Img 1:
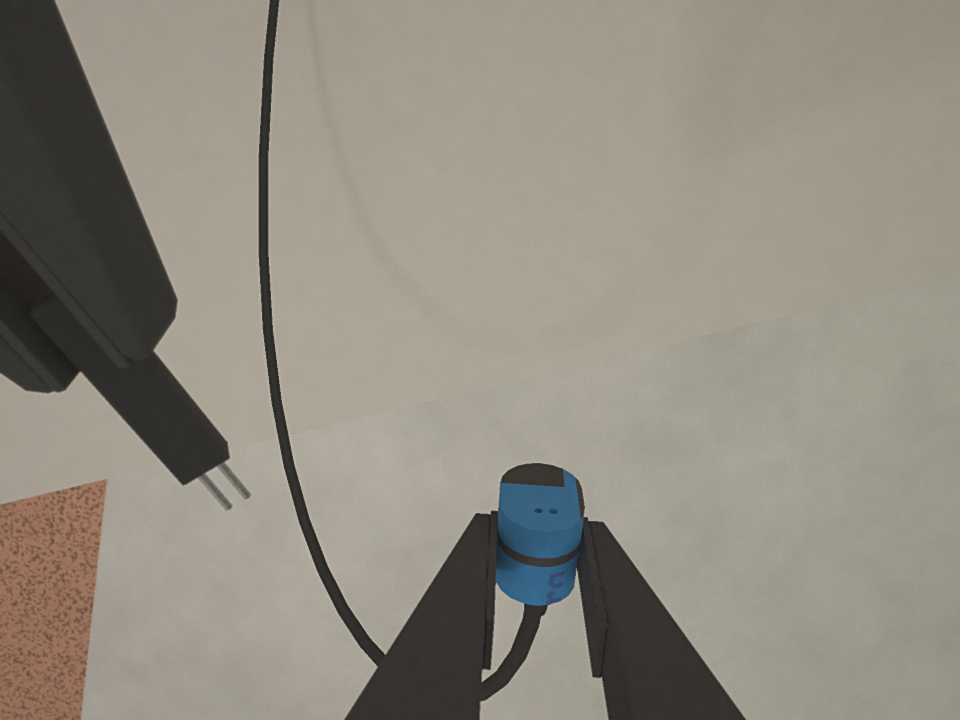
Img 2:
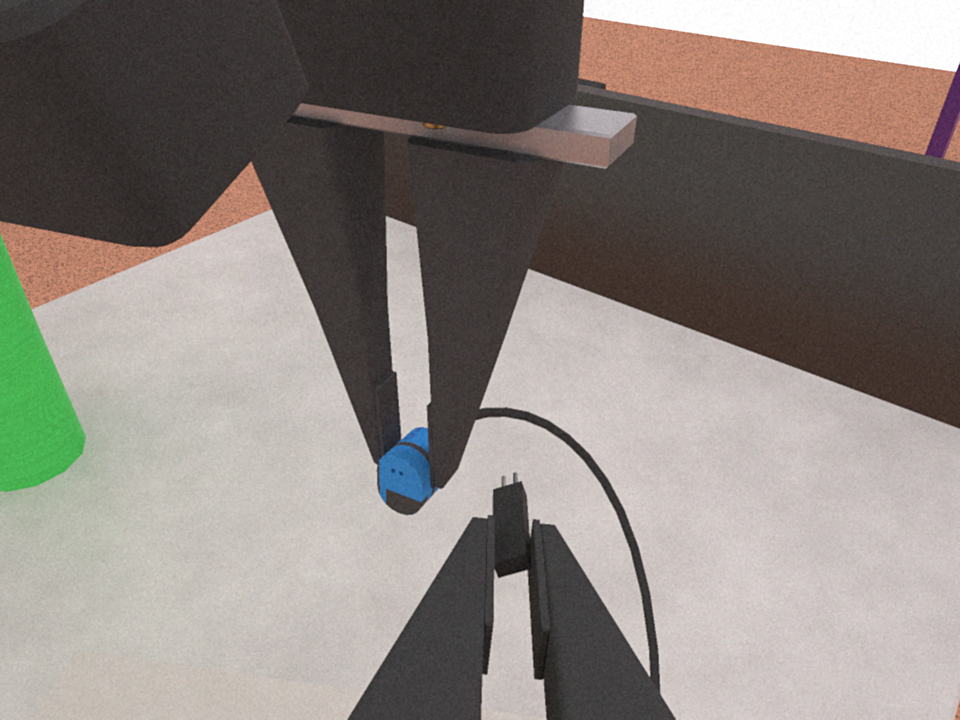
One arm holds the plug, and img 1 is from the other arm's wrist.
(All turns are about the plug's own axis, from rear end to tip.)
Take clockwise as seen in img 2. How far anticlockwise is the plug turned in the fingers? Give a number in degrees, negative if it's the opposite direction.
24
